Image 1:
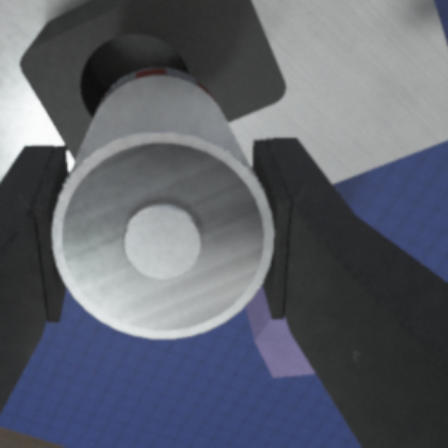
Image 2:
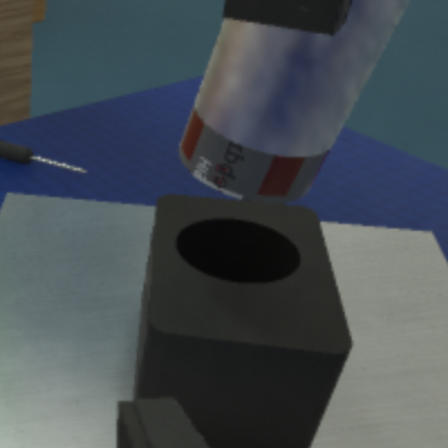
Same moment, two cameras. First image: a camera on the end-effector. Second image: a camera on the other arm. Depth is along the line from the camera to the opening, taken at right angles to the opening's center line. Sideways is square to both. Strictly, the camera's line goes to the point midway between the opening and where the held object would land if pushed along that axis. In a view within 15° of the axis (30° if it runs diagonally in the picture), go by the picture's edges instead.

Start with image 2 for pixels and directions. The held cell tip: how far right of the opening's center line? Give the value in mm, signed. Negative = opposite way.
-3.4

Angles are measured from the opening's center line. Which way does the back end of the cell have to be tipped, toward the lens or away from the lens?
Away from the lens

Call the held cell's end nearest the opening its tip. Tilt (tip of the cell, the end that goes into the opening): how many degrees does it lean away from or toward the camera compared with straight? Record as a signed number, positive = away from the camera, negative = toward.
2.5°

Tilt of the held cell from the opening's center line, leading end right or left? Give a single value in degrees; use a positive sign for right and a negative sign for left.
-9.6

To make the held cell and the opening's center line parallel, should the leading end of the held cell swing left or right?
right

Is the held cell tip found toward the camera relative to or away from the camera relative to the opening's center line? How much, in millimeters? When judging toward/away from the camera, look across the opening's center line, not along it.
toward, 6.0 mm

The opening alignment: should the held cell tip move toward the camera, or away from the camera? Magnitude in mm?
away, 6.0 mm
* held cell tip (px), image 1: (158, 130)
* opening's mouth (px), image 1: (135, 87)
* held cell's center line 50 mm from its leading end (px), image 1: (161, 209)
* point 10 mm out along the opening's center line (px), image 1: (134, 100)
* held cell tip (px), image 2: (243, 166)
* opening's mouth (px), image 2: (237, 248)
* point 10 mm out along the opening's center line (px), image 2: (244, 217)
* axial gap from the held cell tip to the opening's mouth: 27.2 mm
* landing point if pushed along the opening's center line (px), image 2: (221, 257)
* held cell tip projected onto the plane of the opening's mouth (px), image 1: (157, 92)

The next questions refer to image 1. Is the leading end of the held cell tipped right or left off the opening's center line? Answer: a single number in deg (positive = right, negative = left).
0.5
